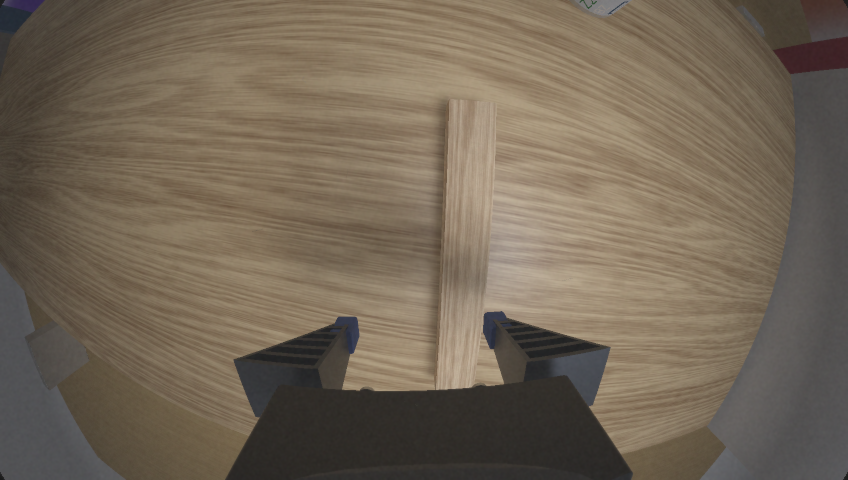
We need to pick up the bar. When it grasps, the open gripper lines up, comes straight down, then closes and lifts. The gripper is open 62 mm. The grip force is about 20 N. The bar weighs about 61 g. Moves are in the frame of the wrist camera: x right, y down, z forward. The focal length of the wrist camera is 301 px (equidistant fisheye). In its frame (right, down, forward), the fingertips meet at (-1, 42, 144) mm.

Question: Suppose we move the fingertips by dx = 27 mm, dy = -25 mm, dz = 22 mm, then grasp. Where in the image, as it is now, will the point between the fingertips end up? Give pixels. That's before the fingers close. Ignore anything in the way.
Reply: (469, 270)

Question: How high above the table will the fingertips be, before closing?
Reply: 27 mm

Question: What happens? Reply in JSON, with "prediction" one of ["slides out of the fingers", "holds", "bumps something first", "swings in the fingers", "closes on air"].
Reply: {"prediction": "closes on air"}

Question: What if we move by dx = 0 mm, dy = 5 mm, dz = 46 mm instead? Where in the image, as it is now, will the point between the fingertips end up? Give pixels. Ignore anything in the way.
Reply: (421, 314)

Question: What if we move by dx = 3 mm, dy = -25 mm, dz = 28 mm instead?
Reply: (426, 270)
